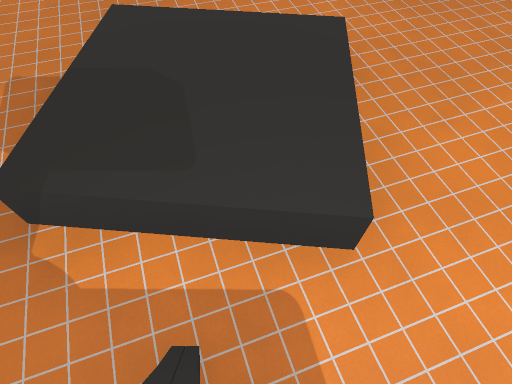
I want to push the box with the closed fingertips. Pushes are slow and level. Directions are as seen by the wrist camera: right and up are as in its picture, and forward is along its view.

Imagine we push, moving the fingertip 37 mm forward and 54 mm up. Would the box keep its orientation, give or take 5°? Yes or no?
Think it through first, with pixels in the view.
The push goes from (186, 358) to (206, 181).
In the view, it goes mostly up.
The center of mass is at (210, 104). Projected to the push's height, it's at (212, 116).
The push's line passes through the center of mass.
Pushing up, through the center of mass, slides it with almost no turn.
Answer: Yes
